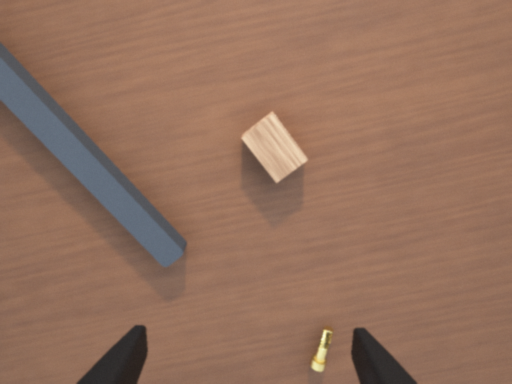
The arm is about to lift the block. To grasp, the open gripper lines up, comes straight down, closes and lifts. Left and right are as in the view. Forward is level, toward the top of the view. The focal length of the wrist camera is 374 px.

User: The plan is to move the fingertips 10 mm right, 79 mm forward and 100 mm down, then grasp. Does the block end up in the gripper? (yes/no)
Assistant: yes

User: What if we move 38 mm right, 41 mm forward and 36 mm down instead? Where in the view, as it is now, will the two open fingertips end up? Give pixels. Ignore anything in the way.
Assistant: [232, 225] and [412, 227]

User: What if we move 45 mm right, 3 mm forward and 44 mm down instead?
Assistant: [247, 282] and [411, 284]

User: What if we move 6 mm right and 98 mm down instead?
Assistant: [193, 247] and [324, 249]
